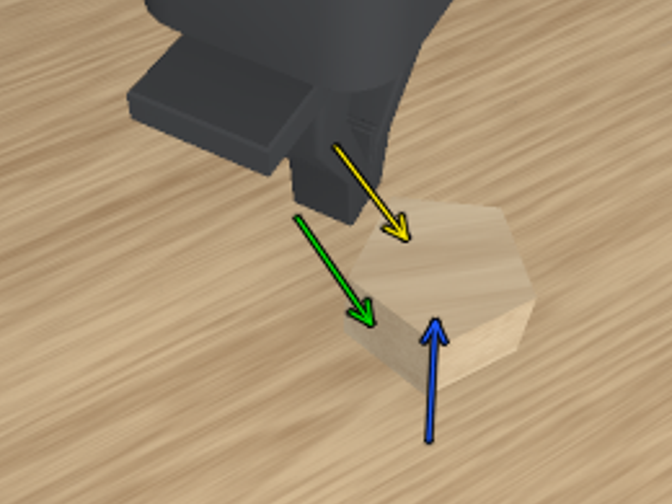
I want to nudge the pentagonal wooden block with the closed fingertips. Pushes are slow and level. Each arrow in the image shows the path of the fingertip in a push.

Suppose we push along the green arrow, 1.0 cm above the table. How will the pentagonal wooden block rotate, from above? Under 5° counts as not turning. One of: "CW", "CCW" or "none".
CCW

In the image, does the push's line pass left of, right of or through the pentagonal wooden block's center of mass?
Left of it

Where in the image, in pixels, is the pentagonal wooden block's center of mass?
[436, 291]

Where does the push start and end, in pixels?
From [297, 217] to [370, 323]
